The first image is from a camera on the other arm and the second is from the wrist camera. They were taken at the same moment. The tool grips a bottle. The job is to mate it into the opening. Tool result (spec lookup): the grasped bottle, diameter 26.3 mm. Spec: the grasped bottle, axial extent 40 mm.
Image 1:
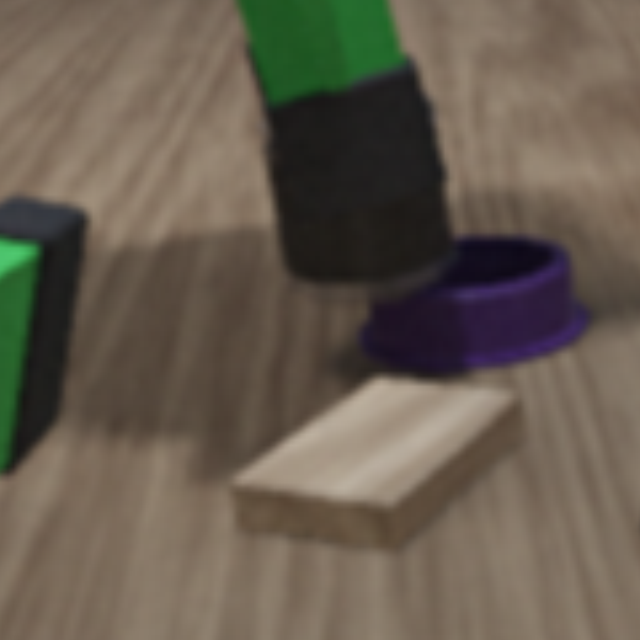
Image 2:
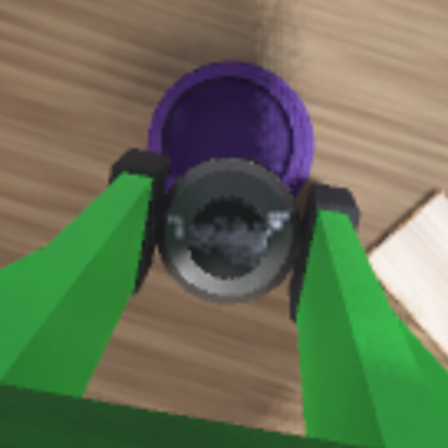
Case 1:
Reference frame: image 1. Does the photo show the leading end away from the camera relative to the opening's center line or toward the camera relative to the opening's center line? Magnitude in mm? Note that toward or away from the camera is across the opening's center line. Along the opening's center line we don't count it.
5.7 mm toward

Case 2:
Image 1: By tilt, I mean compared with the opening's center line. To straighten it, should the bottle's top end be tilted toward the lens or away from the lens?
Away from the lens, 4.1 degrees.

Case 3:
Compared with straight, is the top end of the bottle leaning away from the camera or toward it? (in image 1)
Toward

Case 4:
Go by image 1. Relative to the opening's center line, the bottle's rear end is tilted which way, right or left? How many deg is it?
2.0 degrees left
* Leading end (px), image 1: (372, 277)
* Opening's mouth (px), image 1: (467, 263)
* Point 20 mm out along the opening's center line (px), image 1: (455, 139)
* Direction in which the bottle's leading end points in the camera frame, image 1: [0.12, 0.91, 0.39]
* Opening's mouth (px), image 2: (227, 142)
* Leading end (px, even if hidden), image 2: (231, 219)
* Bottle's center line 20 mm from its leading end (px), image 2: (229, 228)
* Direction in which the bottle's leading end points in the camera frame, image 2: [-0.04, -0.06, 1.00]
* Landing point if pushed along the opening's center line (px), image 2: (231, 219)
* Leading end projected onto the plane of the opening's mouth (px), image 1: (372, 284)

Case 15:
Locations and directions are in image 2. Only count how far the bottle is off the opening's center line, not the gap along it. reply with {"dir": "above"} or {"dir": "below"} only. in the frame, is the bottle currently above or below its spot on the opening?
{"dir": "below"}

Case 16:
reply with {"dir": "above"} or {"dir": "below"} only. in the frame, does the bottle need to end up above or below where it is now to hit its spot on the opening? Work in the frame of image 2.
{"dir": "above"}

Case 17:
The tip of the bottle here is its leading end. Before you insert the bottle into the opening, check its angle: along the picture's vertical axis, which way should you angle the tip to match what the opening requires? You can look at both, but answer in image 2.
Down
